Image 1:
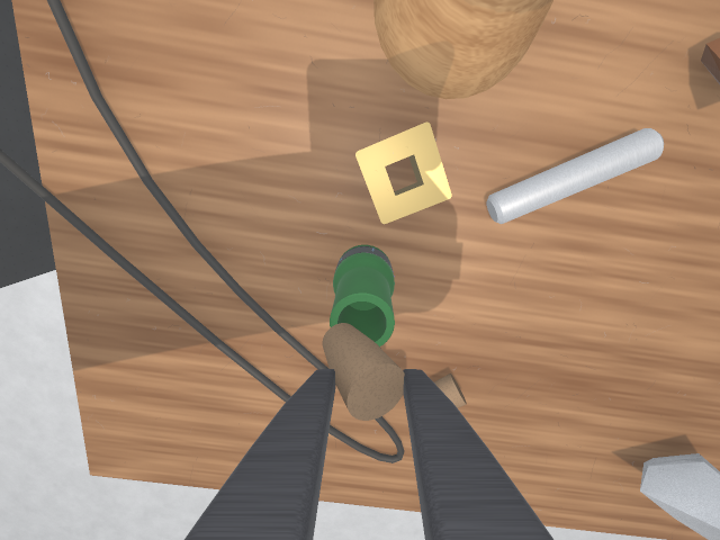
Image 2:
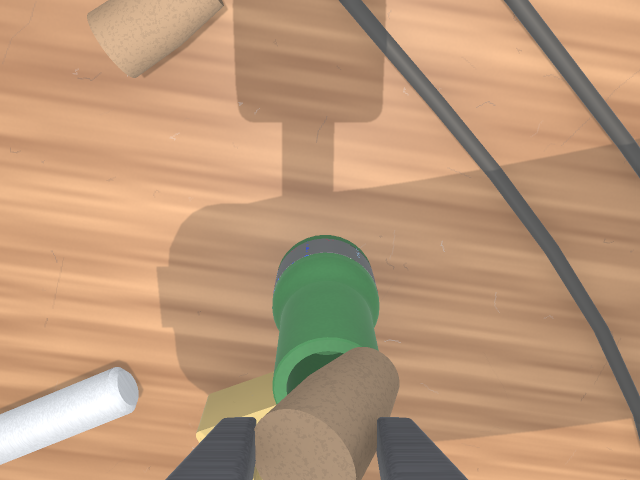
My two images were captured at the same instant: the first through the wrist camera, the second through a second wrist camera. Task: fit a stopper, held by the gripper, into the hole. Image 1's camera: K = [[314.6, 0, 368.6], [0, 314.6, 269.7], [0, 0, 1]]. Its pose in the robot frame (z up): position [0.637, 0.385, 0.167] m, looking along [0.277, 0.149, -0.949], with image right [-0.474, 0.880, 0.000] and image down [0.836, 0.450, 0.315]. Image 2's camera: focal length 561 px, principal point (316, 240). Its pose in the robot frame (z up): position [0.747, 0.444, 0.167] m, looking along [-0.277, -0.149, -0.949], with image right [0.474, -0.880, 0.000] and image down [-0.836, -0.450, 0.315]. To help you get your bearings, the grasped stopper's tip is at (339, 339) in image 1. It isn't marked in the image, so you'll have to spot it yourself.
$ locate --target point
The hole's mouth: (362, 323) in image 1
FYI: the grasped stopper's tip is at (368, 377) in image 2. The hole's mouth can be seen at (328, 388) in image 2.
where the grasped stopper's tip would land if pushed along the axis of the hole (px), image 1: (340, 335)
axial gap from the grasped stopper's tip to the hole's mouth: 3.1 mm
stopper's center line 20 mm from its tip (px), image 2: (328, 428)
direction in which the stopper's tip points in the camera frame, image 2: [0.44, -0.25, 0.87]
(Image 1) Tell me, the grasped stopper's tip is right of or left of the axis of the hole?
left
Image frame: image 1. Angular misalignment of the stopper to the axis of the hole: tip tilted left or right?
left
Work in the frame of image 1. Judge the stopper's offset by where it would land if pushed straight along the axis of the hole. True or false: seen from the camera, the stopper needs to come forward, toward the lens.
True
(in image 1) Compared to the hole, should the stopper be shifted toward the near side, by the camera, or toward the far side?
Toward the near side, 5.7 mm.
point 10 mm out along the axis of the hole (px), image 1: (361, 337)
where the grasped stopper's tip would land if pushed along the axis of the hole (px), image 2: (367, 369)
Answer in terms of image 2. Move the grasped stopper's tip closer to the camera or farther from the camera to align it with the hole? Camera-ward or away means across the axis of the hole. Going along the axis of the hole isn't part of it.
farther
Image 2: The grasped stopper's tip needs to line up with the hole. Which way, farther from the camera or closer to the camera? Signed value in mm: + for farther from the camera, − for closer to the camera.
4.0
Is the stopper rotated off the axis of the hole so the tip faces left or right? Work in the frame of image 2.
right
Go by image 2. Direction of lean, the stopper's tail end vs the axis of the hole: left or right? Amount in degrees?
25 degrees left
